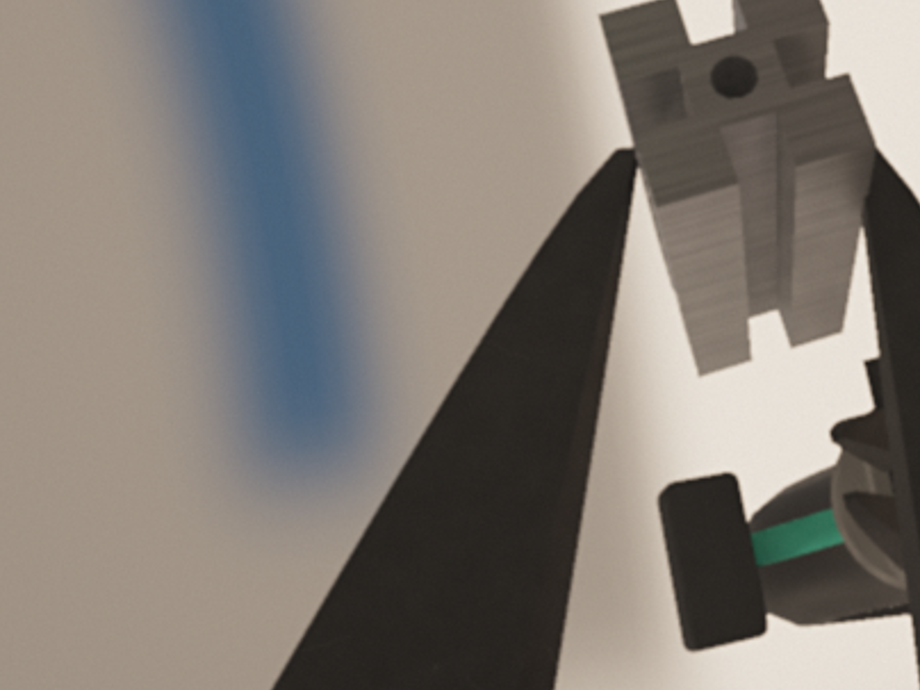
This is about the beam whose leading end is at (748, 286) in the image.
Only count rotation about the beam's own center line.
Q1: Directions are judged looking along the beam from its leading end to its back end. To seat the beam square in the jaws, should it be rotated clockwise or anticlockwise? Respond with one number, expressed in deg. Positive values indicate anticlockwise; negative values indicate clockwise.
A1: 17
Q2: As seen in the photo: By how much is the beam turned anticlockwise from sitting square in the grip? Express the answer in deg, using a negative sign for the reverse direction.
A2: 17
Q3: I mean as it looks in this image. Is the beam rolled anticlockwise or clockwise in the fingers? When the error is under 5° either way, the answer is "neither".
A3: Anticlockwise
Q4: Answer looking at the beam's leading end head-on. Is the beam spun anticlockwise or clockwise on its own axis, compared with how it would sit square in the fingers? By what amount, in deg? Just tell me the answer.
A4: Clockwise, 17°
